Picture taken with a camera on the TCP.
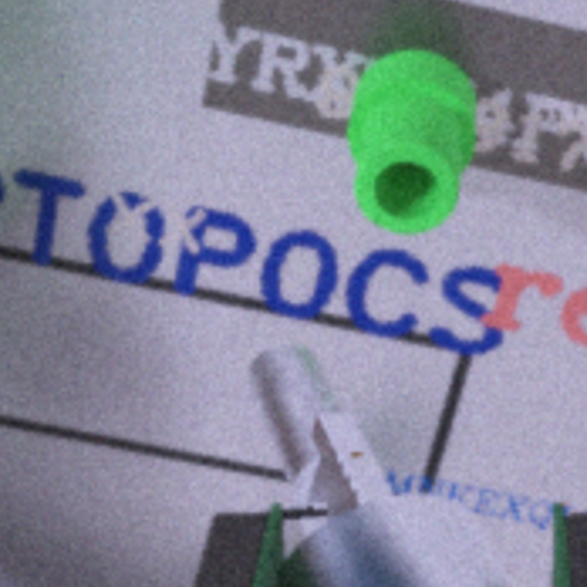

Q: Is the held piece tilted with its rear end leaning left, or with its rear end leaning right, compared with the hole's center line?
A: Right

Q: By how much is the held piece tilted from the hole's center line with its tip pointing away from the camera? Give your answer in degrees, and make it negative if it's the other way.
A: -5

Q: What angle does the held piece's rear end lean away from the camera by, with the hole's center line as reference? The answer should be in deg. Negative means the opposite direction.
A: 5

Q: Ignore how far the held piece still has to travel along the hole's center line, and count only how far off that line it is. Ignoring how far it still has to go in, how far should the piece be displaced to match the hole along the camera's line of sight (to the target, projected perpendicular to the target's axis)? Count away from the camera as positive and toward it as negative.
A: -3.9 mm

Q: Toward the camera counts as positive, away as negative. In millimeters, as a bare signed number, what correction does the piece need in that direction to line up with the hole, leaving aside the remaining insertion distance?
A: 3.9

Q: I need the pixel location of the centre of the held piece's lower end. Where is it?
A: (280, 369)

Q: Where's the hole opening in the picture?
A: (406, 190)

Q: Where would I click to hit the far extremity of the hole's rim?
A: (402, 218)

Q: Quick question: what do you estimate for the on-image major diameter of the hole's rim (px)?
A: 66

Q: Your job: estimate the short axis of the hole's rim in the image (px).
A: 57

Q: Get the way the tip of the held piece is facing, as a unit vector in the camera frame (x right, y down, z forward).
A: [-0.39, -0.58, 0.72]

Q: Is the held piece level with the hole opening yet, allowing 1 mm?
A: No

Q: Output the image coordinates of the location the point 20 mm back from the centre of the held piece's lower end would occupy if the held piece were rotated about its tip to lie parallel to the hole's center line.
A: (256, 490)

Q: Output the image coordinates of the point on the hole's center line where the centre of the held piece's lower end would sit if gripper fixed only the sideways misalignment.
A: (390, 355)

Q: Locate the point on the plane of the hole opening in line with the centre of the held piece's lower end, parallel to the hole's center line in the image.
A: (314, 203)
